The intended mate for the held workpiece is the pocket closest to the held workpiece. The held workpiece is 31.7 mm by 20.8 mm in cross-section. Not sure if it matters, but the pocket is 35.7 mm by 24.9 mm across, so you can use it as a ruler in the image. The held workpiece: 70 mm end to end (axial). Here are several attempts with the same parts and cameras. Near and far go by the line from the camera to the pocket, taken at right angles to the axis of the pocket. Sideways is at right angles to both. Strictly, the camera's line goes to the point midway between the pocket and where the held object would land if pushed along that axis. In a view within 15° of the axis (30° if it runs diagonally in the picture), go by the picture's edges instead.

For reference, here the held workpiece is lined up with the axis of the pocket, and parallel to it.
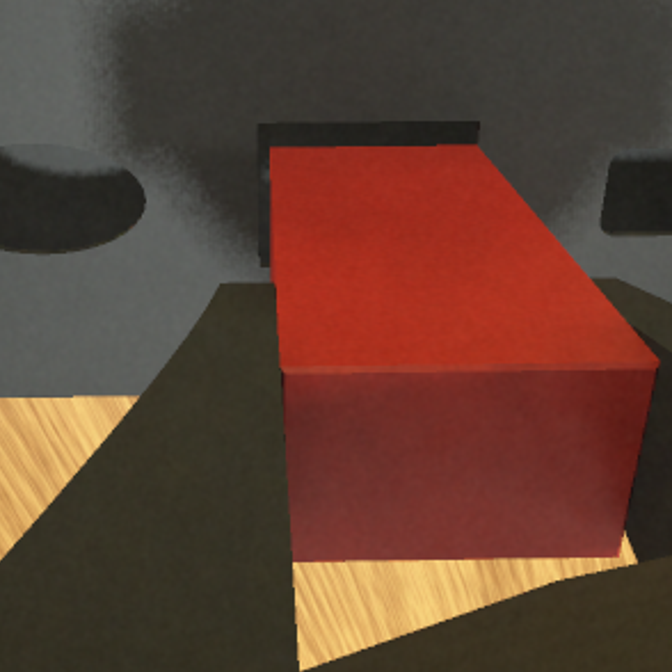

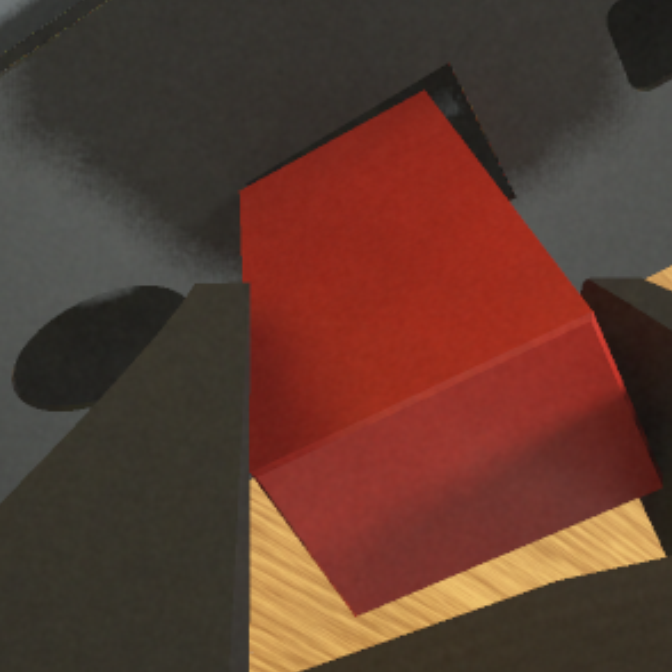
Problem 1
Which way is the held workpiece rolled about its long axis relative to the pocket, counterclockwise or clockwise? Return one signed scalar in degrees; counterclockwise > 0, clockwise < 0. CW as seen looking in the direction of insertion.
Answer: -2

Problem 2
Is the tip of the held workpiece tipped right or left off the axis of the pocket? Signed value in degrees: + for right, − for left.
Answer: 0

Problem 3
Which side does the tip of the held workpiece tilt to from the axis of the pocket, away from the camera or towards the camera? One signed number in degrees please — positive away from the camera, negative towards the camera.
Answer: 0

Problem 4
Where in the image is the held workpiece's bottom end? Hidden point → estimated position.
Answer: (359, 196)

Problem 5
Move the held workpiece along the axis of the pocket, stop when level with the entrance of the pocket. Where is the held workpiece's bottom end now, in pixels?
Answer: (359, 196)

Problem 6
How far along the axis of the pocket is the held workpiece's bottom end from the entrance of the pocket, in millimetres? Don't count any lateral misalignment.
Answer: 0.2 mm

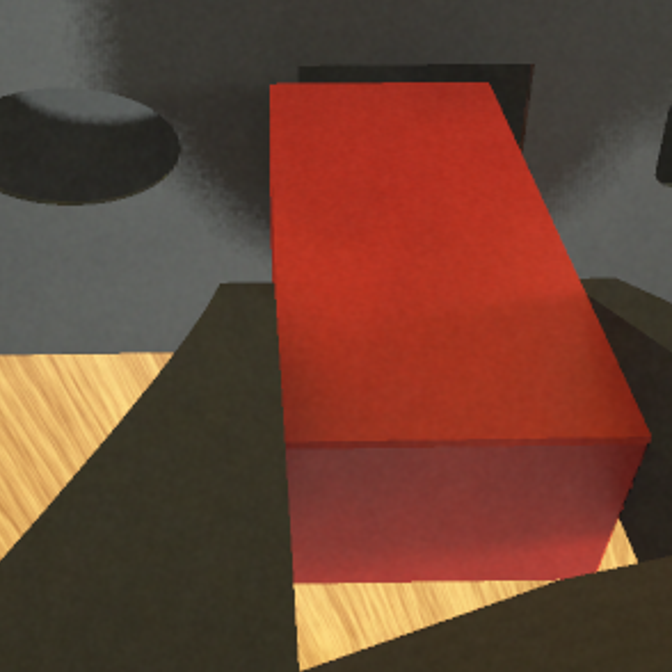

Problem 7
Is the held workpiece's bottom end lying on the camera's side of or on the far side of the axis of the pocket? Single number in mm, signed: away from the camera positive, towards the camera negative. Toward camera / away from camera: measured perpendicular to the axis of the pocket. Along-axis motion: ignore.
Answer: -4.0

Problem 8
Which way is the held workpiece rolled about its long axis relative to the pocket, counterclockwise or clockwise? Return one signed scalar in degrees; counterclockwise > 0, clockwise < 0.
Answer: 0

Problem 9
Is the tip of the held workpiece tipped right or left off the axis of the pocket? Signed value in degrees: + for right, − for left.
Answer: 5

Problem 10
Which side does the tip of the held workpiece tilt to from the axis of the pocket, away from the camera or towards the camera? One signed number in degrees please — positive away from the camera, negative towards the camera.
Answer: -10

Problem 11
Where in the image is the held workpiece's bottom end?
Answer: (373, 145)

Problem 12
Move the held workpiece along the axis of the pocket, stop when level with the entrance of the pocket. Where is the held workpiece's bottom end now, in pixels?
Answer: (370, 136)

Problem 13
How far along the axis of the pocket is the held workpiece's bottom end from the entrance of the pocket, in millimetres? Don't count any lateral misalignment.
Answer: 4.5 mm

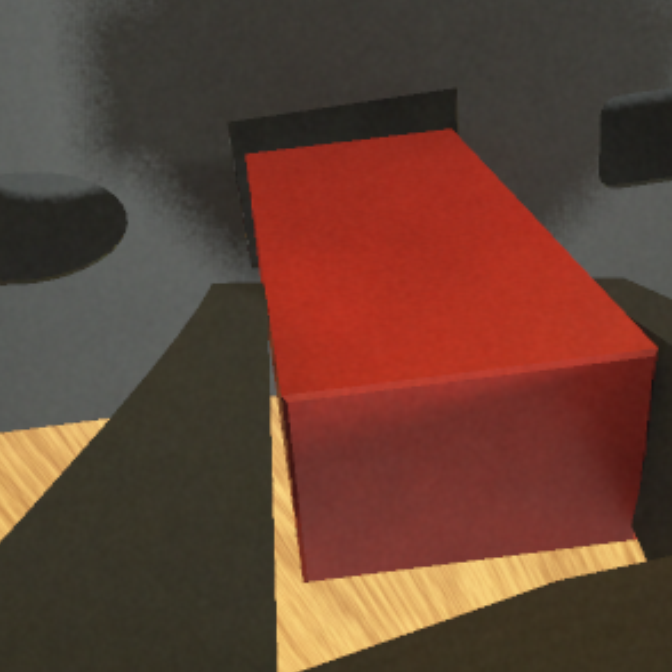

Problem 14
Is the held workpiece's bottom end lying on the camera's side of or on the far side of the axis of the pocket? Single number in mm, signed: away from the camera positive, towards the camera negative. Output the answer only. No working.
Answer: 2.6

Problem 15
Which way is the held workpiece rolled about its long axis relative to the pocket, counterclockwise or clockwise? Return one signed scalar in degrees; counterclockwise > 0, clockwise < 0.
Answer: -2

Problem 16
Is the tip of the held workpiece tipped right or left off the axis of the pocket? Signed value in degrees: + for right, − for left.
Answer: -3

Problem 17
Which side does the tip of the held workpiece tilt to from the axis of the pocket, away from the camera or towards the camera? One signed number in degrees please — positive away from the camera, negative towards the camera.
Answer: -2

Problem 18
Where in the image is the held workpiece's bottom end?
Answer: (352, 205)

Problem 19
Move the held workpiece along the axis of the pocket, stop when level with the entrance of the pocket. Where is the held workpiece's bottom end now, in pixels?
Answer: (350, 198)

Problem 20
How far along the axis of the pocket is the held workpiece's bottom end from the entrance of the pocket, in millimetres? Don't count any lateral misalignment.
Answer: 3.4 mm

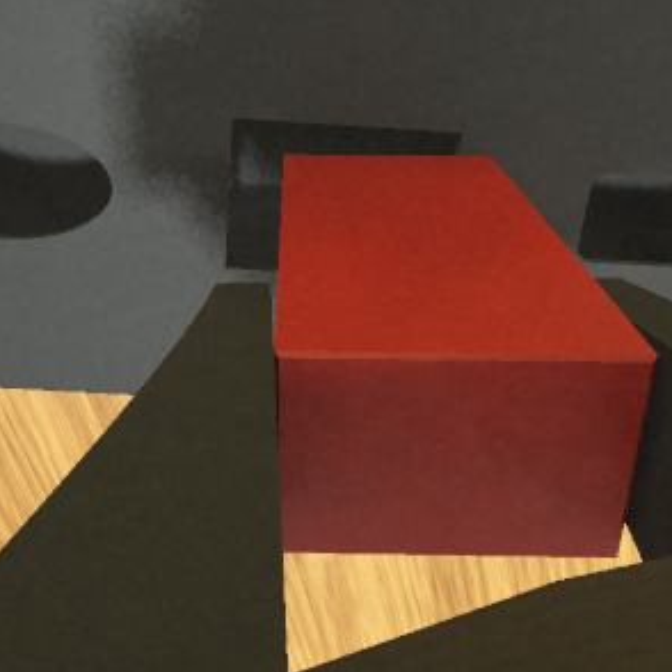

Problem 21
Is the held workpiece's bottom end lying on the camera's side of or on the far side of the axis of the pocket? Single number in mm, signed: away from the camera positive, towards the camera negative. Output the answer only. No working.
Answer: 4.1

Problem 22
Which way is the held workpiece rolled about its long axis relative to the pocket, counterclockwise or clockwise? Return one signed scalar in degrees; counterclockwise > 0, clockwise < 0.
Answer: 4

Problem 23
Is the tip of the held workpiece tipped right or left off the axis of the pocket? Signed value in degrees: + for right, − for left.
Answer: 1

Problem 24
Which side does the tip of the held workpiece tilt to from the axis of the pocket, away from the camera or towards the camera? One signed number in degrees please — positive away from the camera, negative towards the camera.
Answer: 2

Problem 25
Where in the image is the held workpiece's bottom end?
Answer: (383, 219)

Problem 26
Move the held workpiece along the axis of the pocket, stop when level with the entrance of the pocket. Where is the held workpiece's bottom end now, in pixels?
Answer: (381, 215)

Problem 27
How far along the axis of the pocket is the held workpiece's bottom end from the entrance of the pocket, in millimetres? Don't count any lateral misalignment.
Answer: 2.1 mm

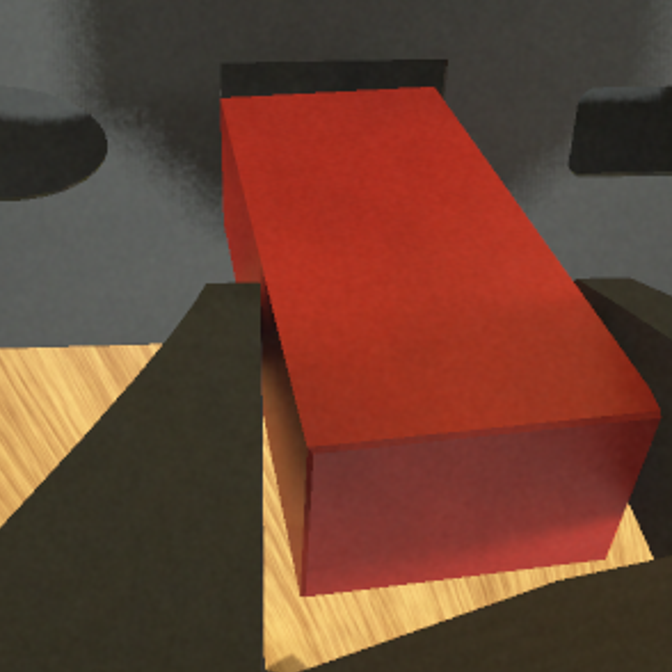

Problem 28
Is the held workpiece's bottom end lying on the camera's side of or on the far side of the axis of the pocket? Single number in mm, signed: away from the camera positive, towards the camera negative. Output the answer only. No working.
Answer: -1.1

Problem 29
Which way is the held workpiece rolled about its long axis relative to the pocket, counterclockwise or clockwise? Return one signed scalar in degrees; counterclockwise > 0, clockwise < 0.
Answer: 0

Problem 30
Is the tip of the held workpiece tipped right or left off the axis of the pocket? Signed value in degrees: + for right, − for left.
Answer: -3

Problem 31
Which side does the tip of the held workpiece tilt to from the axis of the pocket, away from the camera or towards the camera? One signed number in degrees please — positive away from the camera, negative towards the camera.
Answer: -11

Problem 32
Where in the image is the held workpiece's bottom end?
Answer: (324, 155)

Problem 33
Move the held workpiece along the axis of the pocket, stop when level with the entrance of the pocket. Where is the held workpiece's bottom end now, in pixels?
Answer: (319, 136)

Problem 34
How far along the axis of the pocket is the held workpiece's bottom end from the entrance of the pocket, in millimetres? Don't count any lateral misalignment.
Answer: 9.6 mm
